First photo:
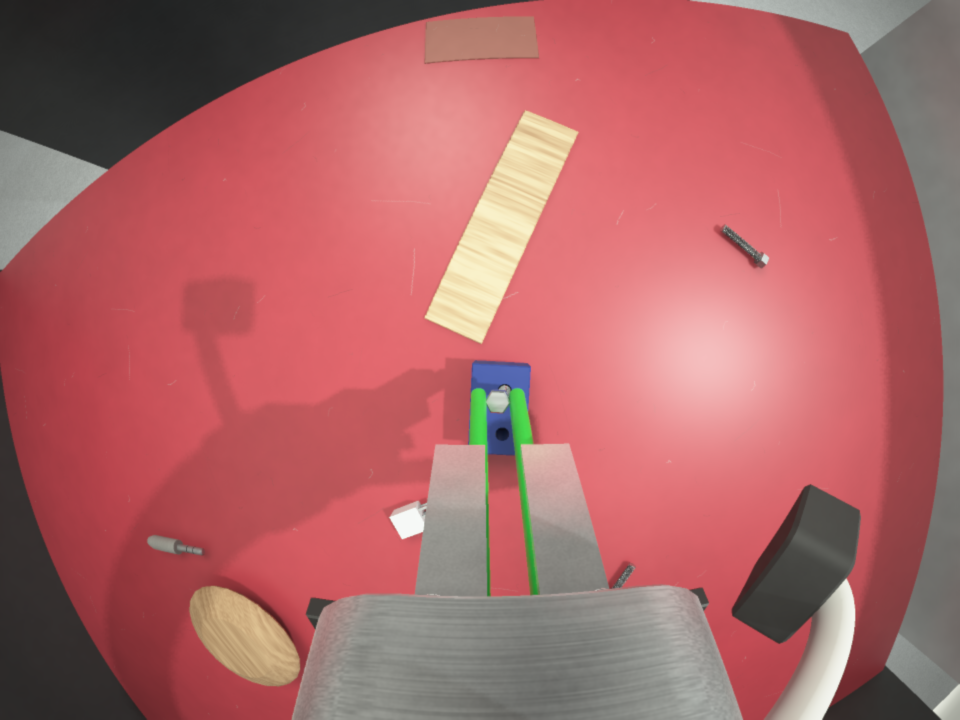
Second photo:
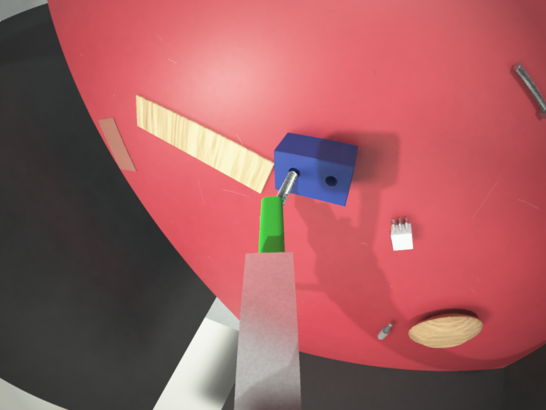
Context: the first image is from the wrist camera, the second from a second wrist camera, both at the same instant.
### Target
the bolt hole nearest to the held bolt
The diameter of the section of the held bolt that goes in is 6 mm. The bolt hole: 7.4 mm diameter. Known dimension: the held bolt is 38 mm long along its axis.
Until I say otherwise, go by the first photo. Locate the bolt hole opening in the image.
(504, 390)
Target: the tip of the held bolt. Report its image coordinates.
(504, 391)
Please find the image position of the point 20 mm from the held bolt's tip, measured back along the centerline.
(501, 396)
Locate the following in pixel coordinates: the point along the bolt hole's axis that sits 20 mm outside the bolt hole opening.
(505, 397)
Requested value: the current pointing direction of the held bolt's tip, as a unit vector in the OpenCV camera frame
[0.14, -0.05, 0.99]
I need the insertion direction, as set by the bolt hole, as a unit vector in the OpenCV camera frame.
[0.05, -0.06, 1.00]
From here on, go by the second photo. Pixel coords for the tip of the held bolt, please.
(293, 174)
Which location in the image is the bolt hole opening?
(294, 172)
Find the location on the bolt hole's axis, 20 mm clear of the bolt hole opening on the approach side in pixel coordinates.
(283, 193)
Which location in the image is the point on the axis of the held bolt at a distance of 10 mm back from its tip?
(287, 185)
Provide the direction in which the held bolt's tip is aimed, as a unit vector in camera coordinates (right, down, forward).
[0.38, -0.72, 0.59]
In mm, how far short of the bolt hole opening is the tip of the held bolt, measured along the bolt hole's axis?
2 mm
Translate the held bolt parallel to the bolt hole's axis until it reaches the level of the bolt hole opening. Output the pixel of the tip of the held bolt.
(294, 172)
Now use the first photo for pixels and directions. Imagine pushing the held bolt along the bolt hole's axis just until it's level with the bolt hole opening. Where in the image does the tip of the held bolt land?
(504, 390)
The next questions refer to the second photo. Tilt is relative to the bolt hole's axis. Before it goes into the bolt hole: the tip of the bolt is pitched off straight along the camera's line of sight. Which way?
Toward the lens
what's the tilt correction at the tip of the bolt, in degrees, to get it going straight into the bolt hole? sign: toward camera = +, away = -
-5°
